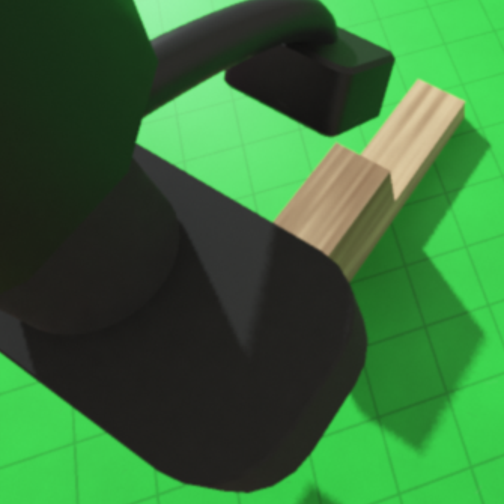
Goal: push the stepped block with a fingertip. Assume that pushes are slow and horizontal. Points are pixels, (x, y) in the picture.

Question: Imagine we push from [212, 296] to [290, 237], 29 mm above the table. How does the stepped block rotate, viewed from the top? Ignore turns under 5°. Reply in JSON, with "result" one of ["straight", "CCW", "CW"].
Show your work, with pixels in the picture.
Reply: In the picture, it goes mostly right.
The center of mass is at [357, 199]. Projected to the push's height, it's at [354, 187].
The push's line passes through the center of mass.
Pushing right, through the center of mass, slides it with almost no turn.
Answer: {"result": "straight"}
